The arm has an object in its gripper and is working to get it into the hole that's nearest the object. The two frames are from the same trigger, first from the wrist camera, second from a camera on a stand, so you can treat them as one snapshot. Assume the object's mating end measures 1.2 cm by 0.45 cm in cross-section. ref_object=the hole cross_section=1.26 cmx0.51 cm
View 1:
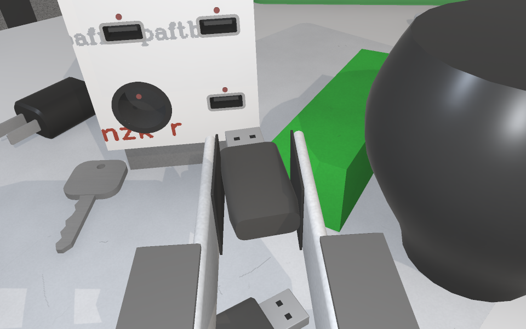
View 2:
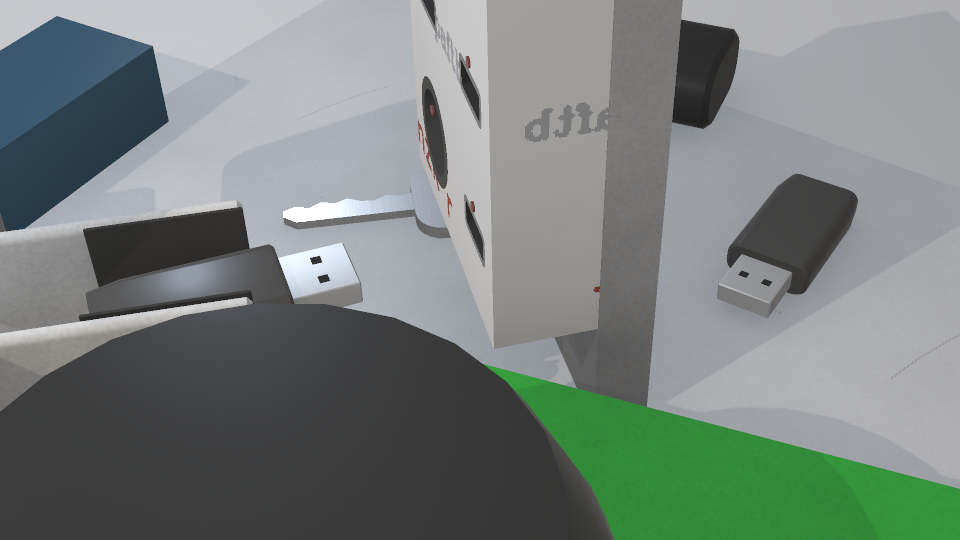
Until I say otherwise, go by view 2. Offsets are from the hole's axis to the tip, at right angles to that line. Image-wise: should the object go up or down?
Up

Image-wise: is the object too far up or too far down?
Too far down

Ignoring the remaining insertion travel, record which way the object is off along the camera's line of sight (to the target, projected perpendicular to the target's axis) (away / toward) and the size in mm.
Toward, 3.7 mm

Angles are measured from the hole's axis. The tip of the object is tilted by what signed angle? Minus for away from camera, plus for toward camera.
-4°

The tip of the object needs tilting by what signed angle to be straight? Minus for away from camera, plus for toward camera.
+4°

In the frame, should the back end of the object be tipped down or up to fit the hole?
up
